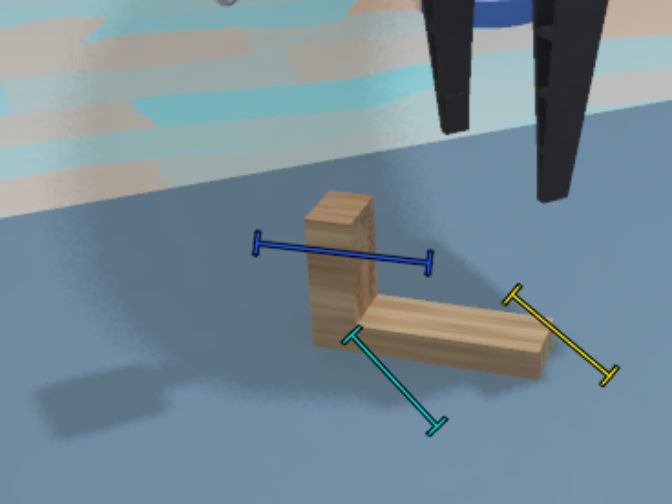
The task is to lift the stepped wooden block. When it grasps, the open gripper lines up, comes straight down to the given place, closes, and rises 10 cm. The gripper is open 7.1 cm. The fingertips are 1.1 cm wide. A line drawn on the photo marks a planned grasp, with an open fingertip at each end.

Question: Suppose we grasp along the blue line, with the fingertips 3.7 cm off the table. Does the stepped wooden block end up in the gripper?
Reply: Yes.
